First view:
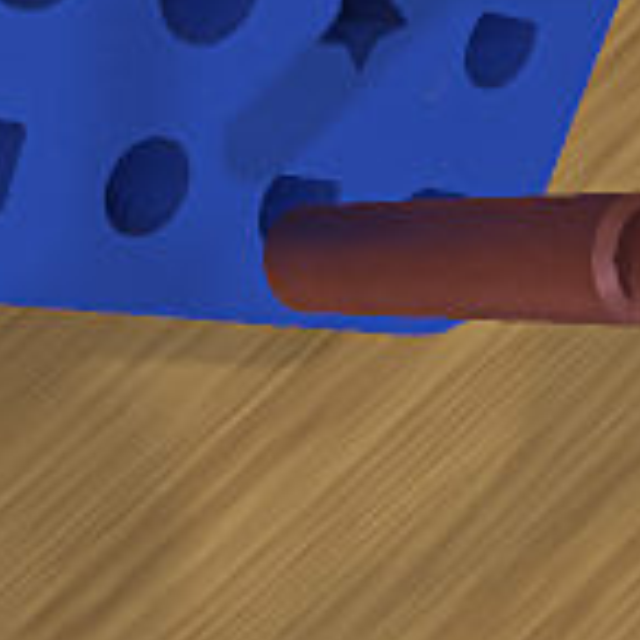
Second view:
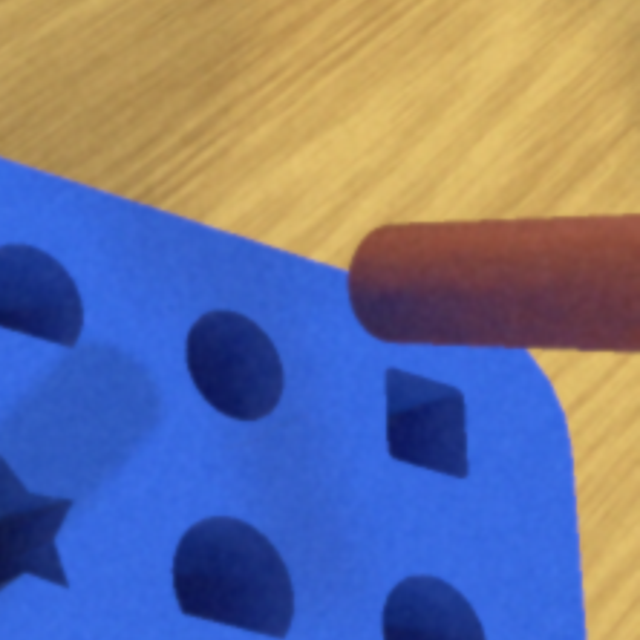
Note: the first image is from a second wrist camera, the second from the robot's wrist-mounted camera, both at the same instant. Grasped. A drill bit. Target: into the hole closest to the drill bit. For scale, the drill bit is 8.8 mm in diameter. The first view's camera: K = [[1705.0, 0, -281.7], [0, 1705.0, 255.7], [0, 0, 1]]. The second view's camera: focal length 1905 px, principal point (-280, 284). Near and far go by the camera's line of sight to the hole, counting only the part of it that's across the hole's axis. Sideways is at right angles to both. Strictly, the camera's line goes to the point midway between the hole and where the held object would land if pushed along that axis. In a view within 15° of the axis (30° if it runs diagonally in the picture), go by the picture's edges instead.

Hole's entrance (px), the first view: (147, 187)
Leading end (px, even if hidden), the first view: (298, 258)
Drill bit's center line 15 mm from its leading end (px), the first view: (443, 258)
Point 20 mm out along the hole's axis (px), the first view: (306, 265)
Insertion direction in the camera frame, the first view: [-0.43, -0.35, 0.83]
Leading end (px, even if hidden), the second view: (386, 283)
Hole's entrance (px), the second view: (235, 364)
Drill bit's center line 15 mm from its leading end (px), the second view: (549, 283)
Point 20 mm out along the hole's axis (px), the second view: (403, 276)
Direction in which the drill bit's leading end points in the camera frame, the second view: [-0.40, 0.00, 0.92]
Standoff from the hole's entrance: 18.6 mm
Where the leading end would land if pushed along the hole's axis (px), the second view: (231, 365)
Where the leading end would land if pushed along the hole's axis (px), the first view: (151, 186)
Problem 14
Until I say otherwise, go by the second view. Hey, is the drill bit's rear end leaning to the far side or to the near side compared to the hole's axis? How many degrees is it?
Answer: 8° to the near side
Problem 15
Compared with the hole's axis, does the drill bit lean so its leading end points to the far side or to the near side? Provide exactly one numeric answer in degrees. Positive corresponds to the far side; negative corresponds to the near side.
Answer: 8
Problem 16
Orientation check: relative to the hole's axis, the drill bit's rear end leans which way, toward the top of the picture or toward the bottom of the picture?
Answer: Down
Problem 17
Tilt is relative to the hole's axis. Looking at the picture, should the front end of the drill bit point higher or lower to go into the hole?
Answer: lower
